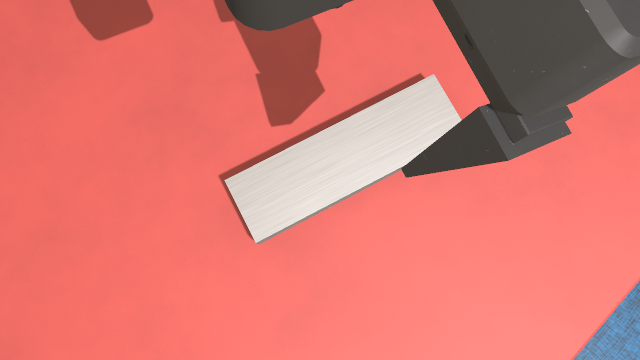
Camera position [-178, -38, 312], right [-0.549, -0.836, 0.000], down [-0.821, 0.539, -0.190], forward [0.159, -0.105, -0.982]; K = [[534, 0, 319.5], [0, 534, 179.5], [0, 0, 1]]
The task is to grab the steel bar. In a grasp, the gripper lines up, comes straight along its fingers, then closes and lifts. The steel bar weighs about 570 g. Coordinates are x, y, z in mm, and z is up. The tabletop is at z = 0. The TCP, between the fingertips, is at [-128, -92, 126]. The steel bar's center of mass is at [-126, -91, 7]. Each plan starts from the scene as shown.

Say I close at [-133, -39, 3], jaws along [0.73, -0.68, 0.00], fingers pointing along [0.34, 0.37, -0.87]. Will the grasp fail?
Yes

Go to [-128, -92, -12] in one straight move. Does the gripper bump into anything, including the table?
Yes.

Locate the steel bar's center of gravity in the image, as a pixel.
[347, 158]

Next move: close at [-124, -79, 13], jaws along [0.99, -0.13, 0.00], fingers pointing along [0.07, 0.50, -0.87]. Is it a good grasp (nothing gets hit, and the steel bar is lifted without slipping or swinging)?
Yes

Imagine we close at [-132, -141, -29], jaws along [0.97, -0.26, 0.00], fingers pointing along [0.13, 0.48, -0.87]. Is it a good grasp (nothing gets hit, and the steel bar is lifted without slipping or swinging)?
No

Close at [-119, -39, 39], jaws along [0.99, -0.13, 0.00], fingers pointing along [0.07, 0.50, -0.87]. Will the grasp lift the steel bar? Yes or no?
No
